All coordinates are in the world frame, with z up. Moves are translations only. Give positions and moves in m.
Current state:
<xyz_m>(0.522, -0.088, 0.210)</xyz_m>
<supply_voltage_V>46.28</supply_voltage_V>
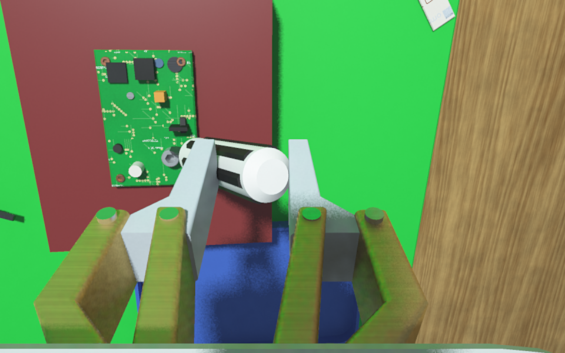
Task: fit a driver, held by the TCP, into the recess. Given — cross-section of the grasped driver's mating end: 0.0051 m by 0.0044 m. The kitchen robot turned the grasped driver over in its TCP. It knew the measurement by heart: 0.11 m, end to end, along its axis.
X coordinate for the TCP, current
0.522
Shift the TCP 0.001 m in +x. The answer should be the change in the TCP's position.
(0.001, 0.000, 0.000)
